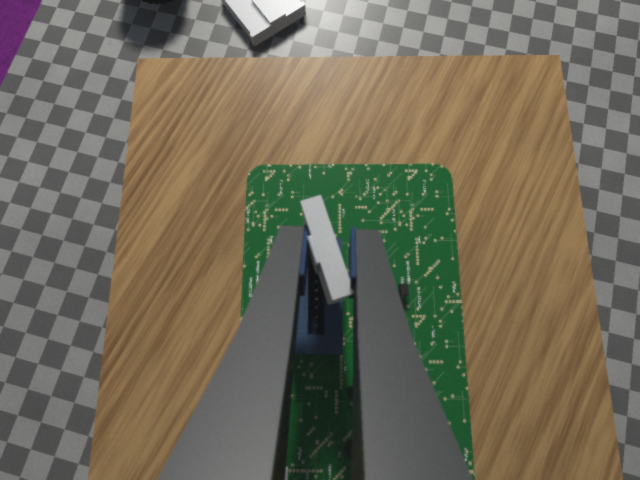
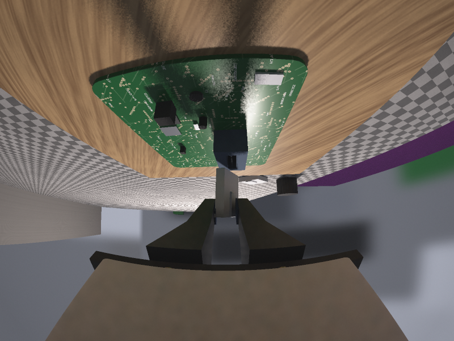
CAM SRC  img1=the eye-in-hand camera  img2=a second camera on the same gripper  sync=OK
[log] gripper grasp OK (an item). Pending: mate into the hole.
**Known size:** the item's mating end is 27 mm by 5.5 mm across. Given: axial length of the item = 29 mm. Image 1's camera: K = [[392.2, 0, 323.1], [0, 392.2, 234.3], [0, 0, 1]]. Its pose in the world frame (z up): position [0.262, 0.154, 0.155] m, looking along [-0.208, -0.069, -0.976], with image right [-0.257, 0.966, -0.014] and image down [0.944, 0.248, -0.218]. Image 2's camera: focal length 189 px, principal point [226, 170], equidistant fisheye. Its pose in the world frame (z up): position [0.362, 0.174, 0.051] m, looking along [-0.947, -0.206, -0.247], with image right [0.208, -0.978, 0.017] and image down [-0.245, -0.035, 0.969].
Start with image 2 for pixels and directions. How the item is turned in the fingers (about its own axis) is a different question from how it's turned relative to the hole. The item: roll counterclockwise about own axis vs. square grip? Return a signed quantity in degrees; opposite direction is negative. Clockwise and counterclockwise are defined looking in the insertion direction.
21
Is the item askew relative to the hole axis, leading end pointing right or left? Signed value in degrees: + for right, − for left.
2
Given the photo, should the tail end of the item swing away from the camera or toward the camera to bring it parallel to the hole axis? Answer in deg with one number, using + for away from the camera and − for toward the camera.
-2
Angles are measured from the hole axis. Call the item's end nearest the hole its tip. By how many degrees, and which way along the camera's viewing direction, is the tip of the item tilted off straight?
2° toward the camera
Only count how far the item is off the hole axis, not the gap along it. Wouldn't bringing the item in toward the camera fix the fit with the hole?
Yes
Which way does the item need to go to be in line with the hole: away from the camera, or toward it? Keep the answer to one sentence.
It needs to go toward the camera.
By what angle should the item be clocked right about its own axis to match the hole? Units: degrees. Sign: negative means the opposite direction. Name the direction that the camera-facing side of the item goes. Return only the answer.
18
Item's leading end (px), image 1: [323, 264]
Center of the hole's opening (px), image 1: [316, 294]
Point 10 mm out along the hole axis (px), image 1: [315, 292]
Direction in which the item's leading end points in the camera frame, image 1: [-0.03, 0.24, 0.97]
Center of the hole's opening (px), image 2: [231, 162]
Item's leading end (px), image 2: [228, 172]
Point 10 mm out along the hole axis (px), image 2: [232, 178]
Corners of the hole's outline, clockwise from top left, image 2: [225, 155], [236, 155], [236, 168], [228, 168]
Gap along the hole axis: 4 mm
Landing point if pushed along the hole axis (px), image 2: [228, 167]
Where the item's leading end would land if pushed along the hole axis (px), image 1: [323, 265]
